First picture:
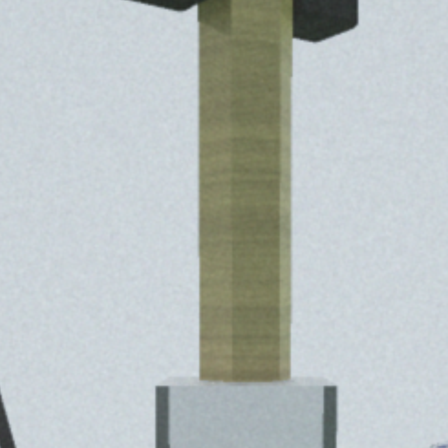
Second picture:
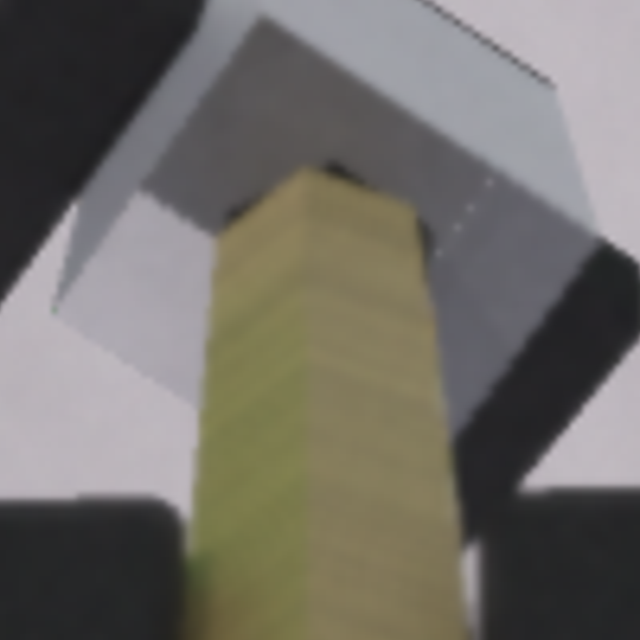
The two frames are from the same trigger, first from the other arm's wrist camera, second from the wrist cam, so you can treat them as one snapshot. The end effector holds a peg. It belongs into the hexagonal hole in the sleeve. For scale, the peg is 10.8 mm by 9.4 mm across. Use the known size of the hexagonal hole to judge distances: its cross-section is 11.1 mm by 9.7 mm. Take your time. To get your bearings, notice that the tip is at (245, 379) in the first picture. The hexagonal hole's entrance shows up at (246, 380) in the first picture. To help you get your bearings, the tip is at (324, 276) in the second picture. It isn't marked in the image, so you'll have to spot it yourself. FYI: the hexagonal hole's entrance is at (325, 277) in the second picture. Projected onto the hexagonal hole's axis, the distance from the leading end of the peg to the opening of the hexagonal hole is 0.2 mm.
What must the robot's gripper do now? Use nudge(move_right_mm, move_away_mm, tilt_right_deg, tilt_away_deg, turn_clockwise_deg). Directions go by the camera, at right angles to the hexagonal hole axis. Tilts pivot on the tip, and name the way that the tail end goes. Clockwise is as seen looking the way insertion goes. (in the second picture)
nudge(0.0, 0.1, 0, 0, 14)
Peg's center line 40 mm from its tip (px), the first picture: (245, 21)
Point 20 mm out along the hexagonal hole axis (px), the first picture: (246, 204)
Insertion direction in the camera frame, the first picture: [0.00, 1.00, 0.08]
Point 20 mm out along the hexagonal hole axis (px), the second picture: (328, 421)
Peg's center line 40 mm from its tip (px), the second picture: (332, 614)
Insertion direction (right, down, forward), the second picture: [0.02, -0.26, 0.97]
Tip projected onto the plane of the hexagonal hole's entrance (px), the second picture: (324, 275)
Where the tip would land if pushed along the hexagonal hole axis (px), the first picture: (245, 380)
